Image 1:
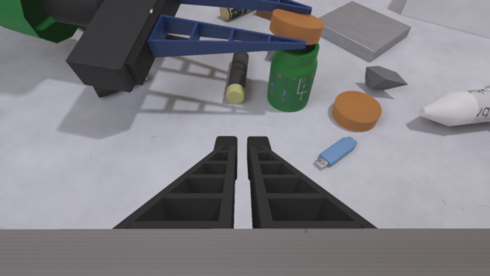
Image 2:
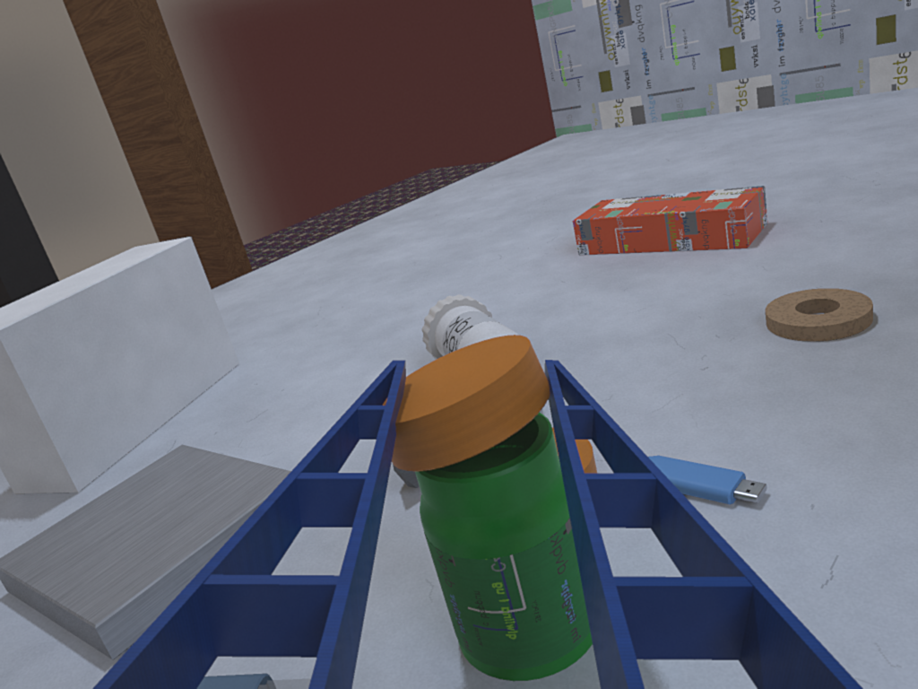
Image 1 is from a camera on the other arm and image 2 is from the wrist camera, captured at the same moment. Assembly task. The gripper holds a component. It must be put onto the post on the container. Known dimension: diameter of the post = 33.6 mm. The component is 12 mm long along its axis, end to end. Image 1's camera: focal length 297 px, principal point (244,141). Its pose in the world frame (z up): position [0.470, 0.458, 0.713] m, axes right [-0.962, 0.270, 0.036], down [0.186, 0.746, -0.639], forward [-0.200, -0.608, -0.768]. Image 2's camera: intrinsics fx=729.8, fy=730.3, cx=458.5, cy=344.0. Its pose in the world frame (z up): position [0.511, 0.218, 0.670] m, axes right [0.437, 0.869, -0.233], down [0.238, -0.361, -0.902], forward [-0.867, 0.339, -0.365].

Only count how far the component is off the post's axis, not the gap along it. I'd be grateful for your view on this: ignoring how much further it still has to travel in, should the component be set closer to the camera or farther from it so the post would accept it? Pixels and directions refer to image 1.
closer
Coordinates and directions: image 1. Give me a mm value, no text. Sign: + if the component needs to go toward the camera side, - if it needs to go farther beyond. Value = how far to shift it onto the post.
0.8
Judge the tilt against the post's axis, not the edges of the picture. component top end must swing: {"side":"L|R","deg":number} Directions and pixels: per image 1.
{"side":"L","deg":6.4}
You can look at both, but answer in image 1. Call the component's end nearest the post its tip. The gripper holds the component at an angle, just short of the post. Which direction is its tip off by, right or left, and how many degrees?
Left, 6.4 degrees
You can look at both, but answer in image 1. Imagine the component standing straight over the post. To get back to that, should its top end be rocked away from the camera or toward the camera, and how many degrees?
Toward the camera, 11.6 degrees.
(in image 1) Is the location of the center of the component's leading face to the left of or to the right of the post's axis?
Left
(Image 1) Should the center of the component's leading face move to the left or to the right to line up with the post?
Right
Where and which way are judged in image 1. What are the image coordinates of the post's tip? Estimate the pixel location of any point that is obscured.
(297,43)
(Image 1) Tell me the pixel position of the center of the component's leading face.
(294,33)
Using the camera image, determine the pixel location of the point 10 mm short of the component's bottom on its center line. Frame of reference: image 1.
(298,20)
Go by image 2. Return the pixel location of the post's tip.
(480,438)
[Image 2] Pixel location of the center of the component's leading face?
(470,422)
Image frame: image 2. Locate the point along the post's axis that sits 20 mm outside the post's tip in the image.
(460,362)
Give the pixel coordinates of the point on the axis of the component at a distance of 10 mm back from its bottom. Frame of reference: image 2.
(451,383)
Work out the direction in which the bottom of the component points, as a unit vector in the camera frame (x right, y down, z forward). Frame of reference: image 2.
[0.42, 0.88, 0.23]
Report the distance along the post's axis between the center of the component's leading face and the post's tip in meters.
0.0070 m
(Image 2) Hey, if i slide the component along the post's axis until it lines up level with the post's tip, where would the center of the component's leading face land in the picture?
(477,448)
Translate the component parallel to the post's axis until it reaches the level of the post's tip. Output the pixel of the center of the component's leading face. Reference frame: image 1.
(292,42)
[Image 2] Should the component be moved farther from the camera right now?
Yes
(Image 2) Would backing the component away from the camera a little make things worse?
No
